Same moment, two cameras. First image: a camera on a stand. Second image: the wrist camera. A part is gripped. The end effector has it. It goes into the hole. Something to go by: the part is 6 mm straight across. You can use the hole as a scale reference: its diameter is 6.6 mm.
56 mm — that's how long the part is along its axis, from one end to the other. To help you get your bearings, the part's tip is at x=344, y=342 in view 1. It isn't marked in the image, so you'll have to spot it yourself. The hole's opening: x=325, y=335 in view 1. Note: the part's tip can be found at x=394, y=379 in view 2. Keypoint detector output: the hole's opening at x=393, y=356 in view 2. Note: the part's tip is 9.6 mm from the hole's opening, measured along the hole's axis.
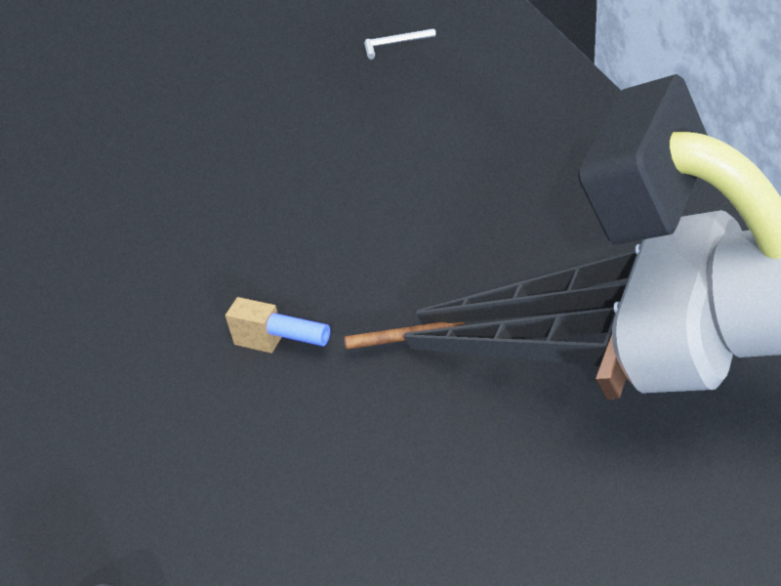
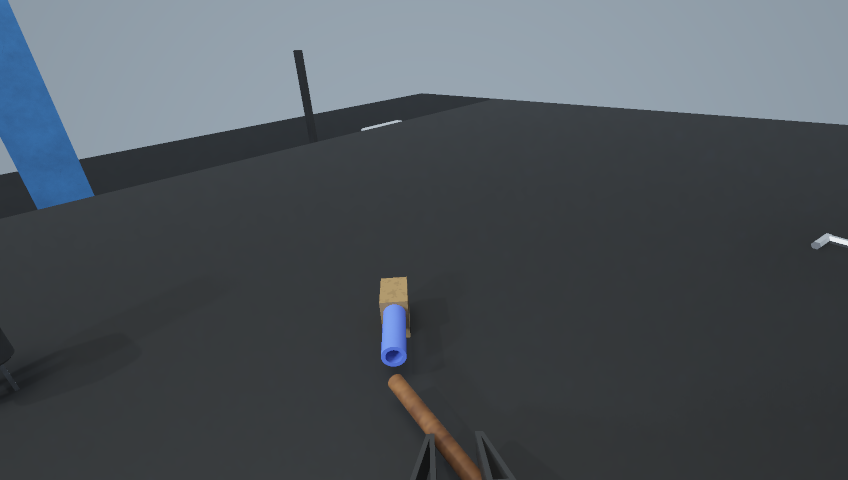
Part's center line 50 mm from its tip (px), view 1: x=450, y=327
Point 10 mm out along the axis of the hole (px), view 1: x=345, y=339

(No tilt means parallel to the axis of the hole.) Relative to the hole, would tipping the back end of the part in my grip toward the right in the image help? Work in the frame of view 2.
No
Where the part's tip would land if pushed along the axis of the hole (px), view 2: x=394, y=361
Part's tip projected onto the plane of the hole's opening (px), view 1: x=326, y=338

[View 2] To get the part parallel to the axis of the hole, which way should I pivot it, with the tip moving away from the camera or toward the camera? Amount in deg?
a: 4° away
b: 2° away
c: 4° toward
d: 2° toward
b

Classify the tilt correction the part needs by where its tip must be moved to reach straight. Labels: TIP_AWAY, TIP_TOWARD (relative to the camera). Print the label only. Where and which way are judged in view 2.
TIP_AWAY
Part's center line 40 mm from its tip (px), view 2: x=463, y=465

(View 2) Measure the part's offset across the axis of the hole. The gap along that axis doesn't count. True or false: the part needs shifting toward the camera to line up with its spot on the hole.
True

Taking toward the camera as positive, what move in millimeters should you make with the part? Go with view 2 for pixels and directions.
2.3 mm
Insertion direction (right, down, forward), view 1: [-0.93, -0.19, 0.33]
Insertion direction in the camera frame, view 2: [-0.06, -0.45, 0.89]
